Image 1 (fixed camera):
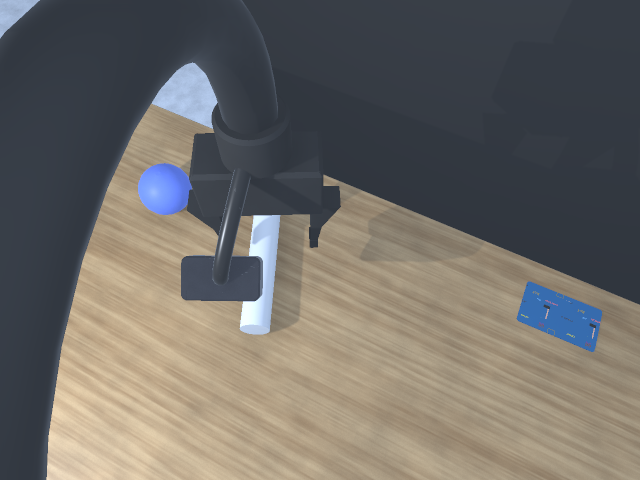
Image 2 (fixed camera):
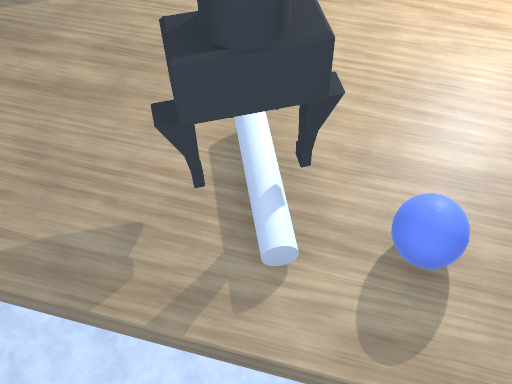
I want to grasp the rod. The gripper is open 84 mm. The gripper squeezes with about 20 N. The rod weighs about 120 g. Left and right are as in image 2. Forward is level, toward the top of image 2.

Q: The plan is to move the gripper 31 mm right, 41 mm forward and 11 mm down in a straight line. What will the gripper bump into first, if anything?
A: Nothing
